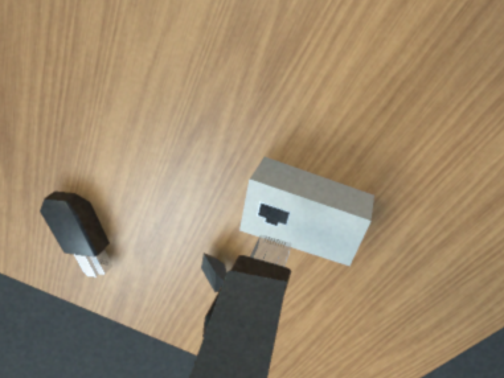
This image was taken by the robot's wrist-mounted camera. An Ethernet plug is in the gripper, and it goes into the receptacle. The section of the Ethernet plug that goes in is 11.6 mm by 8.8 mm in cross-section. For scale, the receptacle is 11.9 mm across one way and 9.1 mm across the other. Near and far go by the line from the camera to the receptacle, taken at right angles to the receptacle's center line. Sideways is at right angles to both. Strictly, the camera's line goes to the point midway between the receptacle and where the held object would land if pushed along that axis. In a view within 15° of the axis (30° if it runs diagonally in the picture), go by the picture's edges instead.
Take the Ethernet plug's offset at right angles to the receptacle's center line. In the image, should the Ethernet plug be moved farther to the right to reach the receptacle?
No
